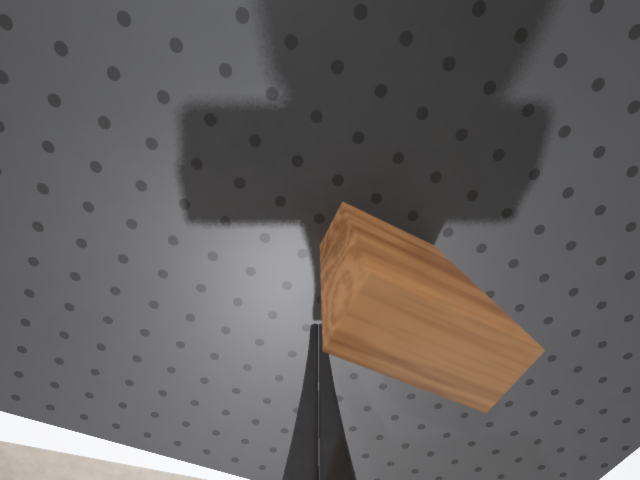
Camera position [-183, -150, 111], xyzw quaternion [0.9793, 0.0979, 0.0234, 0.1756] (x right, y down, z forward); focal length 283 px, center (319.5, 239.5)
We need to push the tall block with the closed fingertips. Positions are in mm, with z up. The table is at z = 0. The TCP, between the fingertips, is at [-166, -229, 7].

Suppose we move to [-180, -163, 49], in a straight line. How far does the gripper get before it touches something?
About 38 mm
